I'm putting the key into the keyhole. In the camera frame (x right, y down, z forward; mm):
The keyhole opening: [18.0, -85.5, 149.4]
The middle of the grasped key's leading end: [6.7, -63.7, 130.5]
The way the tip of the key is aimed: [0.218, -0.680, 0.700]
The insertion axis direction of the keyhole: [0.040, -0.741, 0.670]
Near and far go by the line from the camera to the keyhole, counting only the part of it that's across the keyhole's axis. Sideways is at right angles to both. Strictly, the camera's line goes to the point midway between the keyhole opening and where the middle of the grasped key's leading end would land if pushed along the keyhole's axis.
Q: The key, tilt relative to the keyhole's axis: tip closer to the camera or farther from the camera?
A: farther
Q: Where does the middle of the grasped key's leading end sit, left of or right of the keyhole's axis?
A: left
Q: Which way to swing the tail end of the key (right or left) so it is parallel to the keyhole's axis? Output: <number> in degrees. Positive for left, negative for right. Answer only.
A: -10
